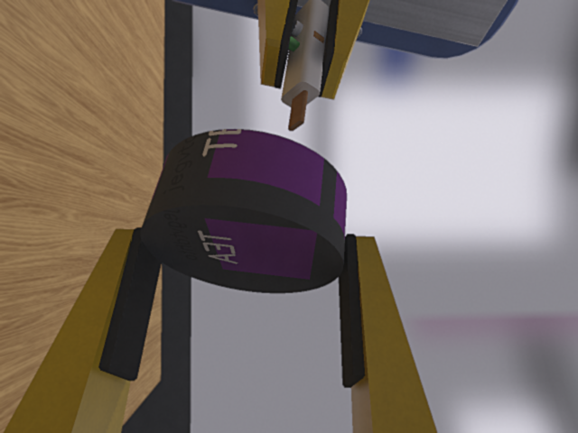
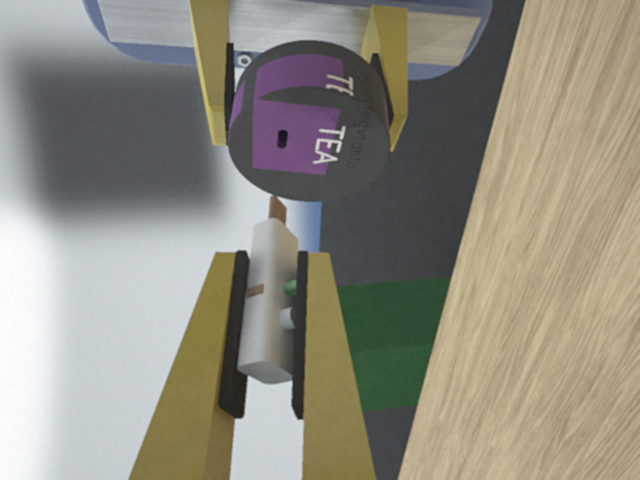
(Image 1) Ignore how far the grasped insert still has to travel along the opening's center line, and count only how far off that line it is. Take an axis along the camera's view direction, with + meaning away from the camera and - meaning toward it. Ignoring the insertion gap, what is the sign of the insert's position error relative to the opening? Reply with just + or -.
+

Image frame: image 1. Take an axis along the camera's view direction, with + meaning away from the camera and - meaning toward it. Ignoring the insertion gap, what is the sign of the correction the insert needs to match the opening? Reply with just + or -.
-

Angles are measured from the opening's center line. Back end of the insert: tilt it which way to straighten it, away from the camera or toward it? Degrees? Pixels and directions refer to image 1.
Away from the camera, 6°
